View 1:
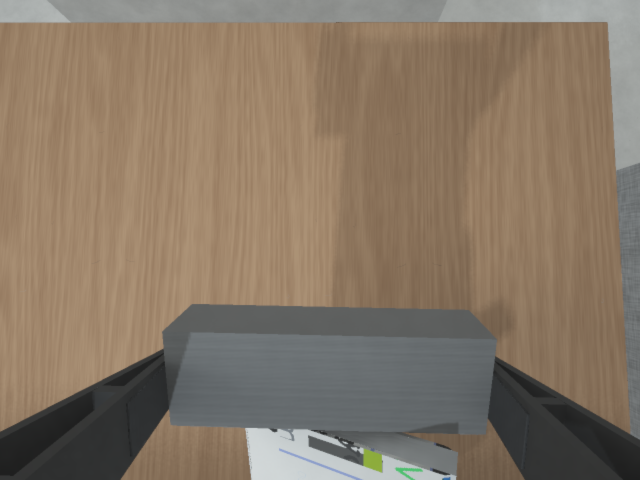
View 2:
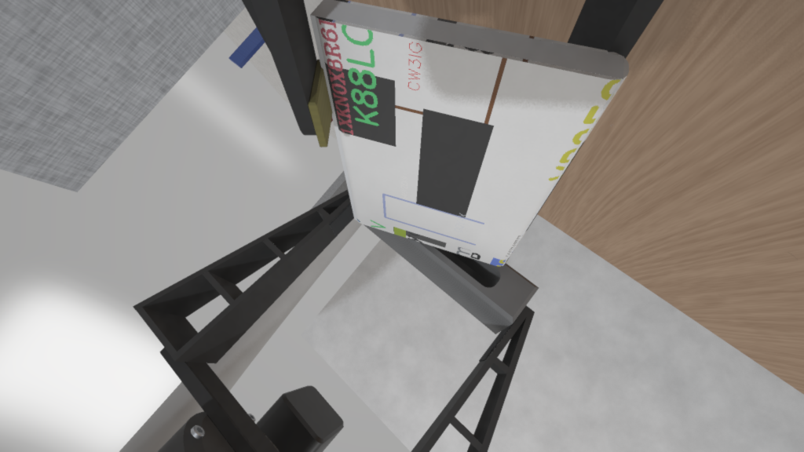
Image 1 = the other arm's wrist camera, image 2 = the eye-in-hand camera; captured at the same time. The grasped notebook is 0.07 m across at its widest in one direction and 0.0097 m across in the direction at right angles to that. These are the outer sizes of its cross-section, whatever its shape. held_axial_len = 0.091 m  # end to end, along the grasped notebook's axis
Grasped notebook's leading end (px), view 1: [338, 426]
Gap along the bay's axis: 2.6 mm
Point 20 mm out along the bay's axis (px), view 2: [437, 212]
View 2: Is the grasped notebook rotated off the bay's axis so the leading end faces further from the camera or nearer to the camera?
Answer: Nearer
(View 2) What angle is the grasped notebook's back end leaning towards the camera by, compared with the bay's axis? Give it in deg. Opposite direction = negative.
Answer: -5
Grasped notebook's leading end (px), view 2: [429, 235]
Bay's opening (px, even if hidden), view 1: [338, 412]
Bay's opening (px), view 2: [433, 233]
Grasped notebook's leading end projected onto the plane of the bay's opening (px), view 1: [338, 418]
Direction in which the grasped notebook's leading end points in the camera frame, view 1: [-0.03, -0.96, -0.26]
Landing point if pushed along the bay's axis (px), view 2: [429, 237]
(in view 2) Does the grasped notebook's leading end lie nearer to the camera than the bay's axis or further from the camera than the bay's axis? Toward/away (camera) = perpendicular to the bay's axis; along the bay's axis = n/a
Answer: Nearer
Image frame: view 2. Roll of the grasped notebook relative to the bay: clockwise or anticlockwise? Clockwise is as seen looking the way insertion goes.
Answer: Anticlockwise
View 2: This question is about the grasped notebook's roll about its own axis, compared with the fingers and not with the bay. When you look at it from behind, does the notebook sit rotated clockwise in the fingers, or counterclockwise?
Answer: clockwise
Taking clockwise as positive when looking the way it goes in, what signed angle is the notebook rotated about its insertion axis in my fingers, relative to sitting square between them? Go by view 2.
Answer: 20°
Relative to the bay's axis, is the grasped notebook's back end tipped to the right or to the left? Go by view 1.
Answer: Right
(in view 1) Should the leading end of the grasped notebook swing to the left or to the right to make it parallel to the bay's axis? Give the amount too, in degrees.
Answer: Right, 2°
